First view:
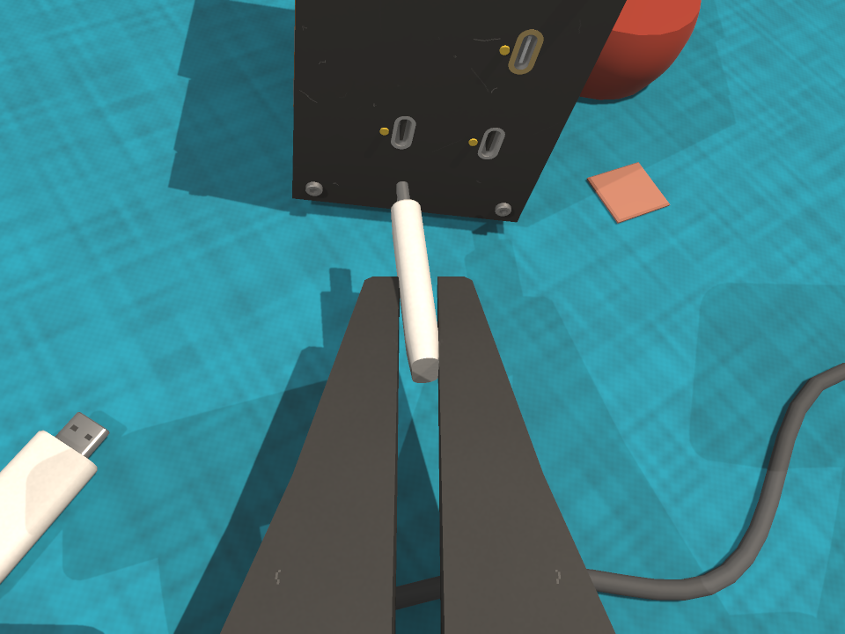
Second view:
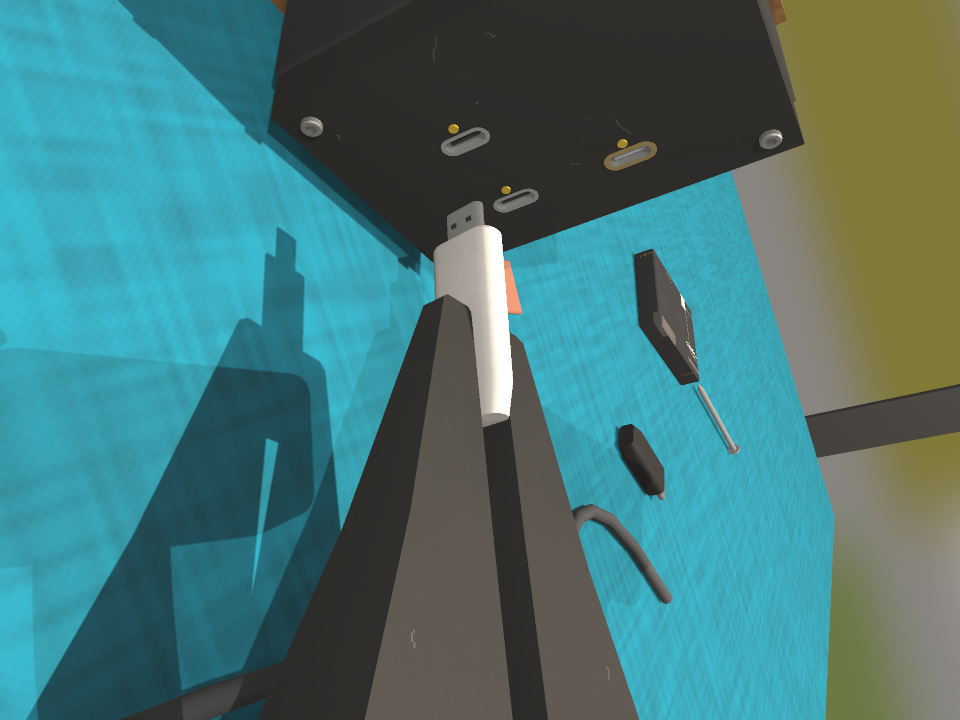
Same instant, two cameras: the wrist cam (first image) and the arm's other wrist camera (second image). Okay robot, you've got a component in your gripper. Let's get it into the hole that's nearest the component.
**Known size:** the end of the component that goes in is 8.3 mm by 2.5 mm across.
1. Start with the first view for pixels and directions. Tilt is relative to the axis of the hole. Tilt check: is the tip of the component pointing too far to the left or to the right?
left
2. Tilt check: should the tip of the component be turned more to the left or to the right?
right
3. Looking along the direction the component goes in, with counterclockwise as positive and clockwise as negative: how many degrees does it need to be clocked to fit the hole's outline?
-10°
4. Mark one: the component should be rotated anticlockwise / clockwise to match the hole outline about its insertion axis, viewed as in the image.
clockwise
